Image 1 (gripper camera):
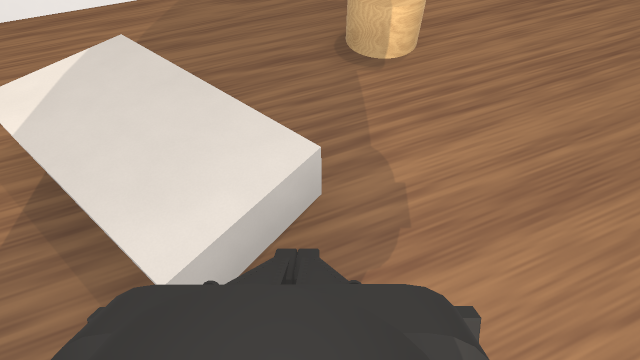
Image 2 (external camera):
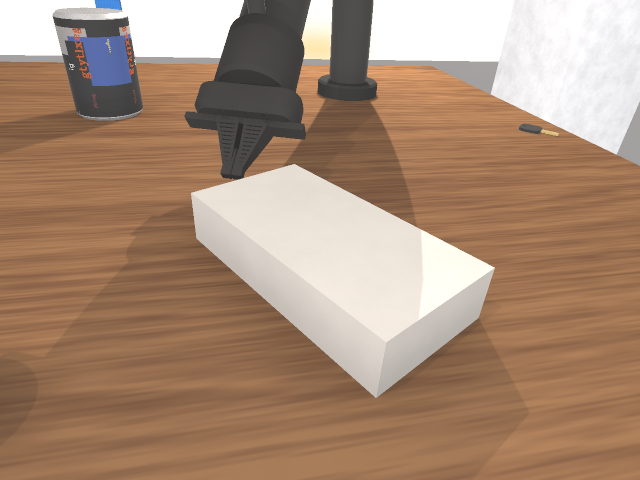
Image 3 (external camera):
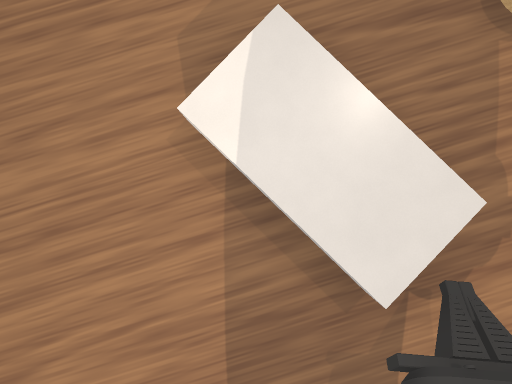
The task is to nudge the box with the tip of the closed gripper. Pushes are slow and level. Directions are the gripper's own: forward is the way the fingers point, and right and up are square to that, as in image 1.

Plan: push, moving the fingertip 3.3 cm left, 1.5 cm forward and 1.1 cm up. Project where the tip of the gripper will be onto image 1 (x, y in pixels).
(221, 216)

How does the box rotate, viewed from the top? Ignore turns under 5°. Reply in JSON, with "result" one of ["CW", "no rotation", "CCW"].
{"result": "no rotation"}
